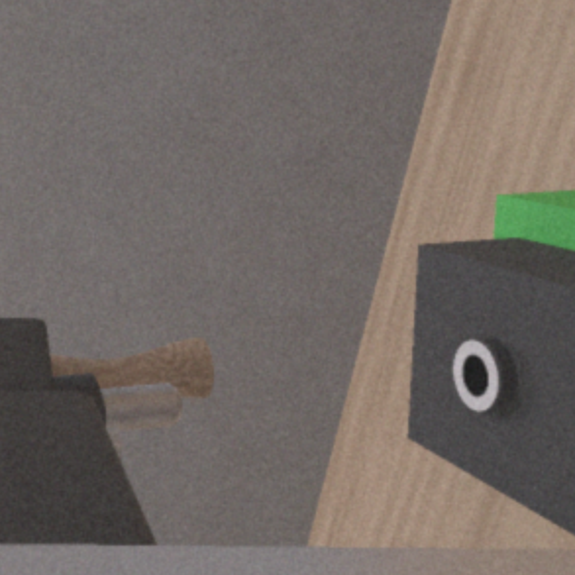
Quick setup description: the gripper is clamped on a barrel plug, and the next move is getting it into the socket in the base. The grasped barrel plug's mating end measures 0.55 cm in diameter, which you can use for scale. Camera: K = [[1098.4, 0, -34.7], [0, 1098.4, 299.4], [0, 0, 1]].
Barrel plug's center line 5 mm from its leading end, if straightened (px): (139, 407)
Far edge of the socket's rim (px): (462, 376)
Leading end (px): (176, 404)
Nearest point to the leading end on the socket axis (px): (176, 403)
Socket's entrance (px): (475, 375)
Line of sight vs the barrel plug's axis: 70°
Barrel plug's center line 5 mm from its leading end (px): (139, 407)
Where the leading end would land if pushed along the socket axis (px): (475, 376)

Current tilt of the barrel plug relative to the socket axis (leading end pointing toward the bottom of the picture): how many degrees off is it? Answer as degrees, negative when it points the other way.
0
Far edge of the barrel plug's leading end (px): (171, 404)
